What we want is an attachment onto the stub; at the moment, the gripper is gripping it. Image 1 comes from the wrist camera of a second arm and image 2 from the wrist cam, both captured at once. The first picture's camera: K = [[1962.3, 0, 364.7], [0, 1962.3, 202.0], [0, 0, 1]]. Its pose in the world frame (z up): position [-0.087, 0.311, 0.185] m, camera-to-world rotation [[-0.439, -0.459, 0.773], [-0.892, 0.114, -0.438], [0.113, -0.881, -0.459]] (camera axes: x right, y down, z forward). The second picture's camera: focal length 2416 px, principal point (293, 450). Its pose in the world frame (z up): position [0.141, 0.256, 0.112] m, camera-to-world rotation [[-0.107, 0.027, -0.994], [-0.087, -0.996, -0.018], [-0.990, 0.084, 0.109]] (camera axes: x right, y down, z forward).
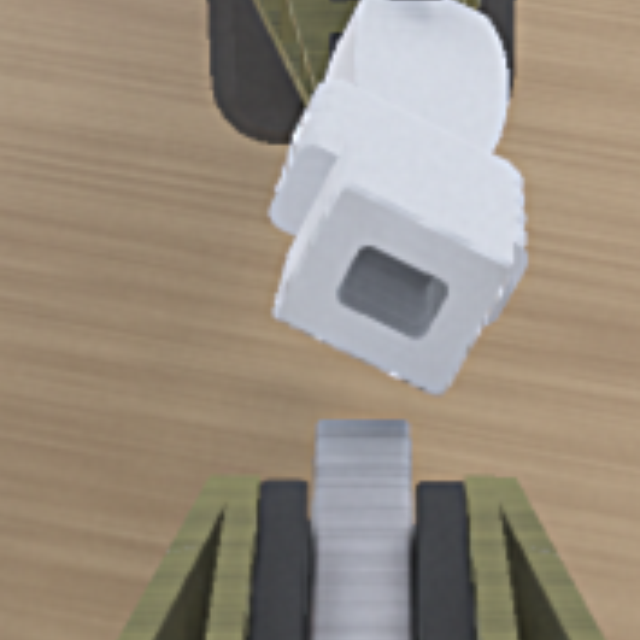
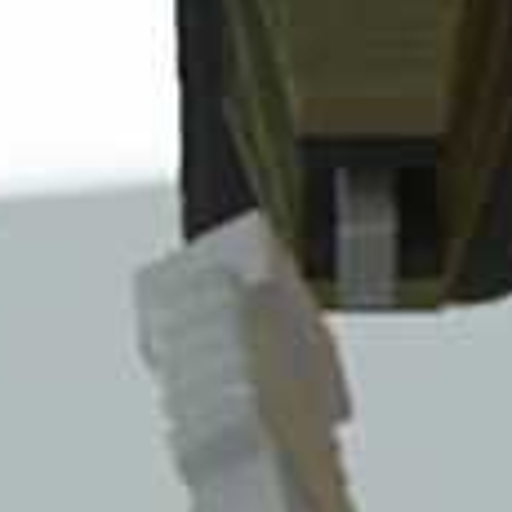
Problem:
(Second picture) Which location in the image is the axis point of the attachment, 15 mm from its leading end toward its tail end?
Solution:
(256, 428)

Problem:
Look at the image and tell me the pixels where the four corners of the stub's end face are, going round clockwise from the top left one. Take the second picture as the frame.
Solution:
(337, 228), (396, 228), (395, 306), (338, 306)

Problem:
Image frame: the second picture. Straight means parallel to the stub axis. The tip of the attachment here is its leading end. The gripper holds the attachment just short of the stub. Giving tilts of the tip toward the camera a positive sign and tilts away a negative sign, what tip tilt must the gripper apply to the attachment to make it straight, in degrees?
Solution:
-2.6°

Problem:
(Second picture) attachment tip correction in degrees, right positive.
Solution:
7.5

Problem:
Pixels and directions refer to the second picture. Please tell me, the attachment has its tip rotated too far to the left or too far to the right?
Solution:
Too far to the left.

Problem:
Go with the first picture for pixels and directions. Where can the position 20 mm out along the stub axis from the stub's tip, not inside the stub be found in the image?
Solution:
(363, 275)

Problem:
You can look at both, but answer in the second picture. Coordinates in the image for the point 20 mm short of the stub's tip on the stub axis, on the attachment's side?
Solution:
(367, 412)

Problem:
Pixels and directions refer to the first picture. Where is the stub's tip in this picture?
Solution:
(362, 443)

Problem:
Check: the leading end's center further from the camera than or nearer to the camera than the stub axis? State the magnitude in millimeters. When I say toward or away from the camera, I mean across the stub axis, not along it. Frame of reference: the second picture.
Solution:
2 mm further

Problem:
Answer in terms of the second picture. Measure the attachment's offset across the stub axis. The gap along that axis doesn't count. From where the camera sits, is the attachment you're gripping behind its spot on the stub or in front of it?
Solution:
Behind

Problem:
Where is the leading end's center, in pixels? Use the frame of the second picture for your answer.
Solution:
(234, 307)

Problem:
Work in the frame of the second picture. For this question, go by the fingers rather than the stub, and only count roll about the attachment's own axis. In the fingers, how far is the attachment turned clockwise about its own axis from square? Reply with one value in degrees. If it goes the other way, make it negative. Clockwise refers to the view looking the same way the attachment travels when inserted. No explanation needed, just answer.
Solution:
-26.8

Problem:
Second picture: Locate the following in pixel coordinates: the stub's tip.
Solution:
(367, 267)

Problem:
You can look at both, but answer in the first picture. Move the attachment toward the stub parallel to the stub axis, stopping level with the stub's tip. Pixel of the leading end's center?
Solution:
(392, 314)

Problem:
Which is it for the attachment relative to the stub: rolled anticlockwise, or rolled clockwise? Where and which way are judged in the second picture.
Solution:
anticlockwise

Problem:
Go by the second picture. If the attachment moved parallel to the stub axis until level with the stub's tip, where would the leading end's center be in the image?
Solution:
(236, 291)

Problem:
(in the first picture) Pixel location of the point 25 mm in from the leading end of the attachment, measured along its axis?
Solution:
(407, 159)

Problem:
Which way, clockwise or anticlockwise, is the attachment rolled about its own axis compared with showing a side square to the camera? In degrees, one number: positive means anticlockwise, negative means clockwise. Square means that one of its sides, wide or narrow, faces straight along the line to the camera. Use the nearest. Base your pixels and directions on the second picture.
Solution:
18.5

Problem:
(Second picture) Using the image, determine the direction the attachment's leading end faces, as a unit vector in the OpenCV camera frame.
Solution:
[-0.10, -0.51, 0.85]

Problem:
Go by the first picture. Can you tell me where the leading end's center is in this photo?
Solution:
(392, 292)

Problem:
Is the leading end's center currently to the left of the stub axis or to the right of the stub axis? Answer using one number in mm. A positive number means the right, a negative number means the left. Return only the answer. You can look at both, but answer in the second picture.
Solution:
-8

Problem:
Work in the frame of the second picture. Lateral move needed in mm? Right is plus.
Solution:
8 mm

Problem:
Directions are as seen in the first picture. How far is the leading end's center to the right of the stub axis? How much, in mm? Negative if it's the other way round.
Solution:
2

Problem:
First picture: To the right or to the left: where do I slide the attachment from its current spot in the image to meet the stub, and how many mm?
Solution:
To the left, 2 mm
